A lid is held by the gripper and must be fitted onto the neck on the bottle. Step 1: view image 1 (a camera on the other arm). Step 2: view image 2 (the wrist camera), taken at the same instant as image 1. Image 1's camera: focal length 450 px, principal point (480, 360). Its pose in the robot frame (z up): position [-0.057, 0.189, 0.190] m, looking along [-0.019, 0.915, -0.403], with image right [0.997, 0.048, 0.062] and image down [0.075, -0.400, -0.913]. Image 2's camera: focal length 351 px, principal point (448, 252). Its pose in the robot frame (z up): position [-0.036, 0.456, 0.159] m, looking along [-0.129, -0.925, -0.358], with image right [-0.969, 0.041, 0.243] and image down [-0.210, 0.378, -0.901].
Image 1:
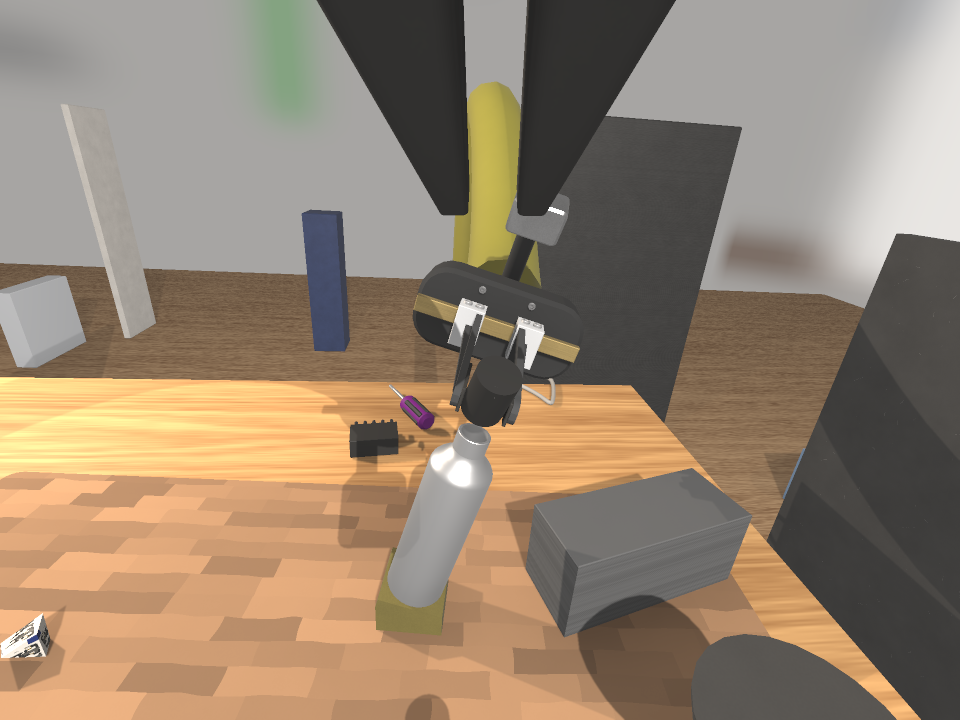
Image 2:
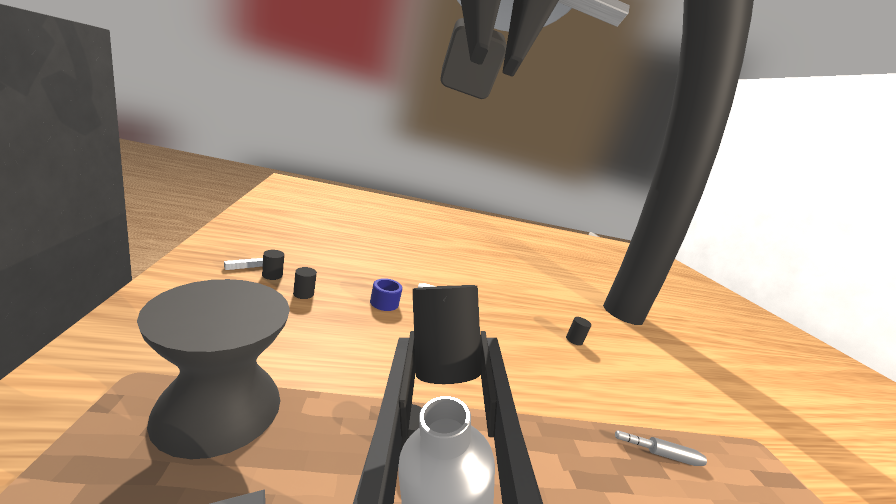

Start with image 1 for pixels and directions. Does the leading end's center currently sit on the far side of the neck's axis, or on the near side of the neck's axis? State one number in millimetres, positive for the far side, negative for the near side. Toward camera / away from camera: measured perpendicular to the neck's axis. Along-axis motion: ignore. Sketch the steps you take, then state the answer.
Image 1: leading end at (481, 407), neck at (474, 433)
Image 2: leading end at (449, 373), neck at (444, 415)
Let g be the gap along the axis, d the offset away from image 1's camera, and s the offset to the right in image 1
s ≈ -1.4 mm
In image 1 it looks 11.9 mm out along the axis: 0.85 g + 0.53 d = 11.9
In image 2 it looks 11.4 mm out along the axis: 0.68 g - 0.73 d + 0.1 s = 11.4
Solving: g = 15.1 mm, d = -1.8 mm
Answer: -1.8

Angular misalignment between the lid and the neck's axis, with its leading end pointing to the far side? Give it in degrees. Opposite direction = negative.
25

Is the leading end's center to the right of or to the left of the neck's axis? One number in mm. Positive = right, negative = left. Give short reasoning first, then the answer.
Leading end at (481, 407), neck at (474, 433)
Gap along the axis ≈ 15.1 mm
Pushed straight on, it lands at (471, 433)
Its miss has a component of 3.0 px left
Scale that way ≈ 2.1 px/mm
Offset = 3.0 / 2.1 = 1.4 mm
Answer: -1.4
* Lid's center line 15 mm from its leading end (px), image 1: (491, 390)
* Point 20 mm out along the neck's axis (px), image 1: (488, 398)
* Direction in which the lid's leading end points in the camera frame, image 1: [-0.28, 0.60, 0.75]
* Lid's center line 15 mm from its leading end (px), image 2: (446, 324)
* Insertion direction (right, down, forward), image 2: [0.02, 0.92, 0.38]
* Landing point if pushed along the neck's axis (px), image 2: (449, 411)

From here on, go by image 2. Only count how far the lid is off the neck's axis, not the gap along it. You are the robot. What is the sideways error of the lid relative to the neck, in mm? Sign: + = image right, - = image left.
+1.7 mm

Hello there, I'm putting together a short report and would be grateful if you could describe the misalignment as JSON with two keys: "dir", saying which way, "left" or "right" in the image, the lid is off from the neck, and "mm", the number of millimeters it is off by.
{"dir": "right", "mm": 1.7}
